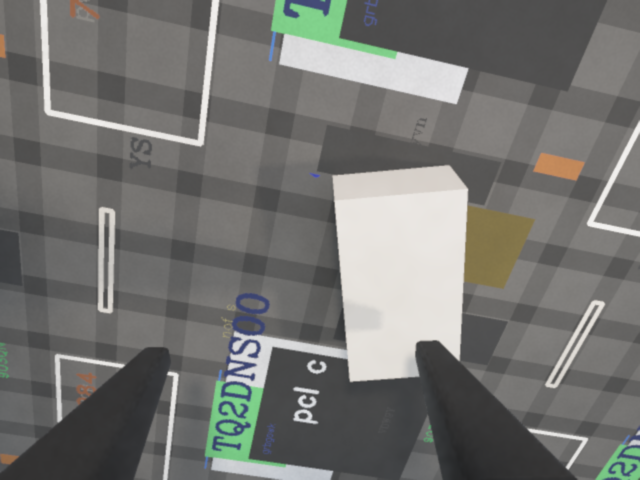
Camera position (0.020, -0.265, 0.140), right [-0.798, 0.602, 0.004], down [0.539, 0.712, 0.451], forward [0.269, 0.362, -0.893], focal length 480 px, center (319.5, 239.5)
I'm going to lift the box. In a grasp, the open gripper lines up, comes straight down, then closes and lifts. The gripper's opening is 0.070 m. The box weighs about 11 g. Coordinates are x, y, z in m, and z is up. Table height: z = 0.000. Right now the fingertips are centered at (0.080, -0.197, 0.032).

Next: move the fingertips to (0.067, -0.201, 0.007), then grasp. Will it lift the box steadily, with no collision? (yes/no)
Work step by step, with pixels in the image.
Open fingertips: (210, 278) and (428, 272)
Their height above the table: 0.007 m
Way in: a finger hits the box at (453, 300).
Answer: no

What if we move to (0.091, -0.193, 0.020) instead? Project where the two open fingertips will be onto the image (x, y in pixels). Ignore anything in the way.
(164, 354) and (385, 349)

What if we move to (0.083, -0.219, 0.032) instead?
(104, 310) and (363, 304)
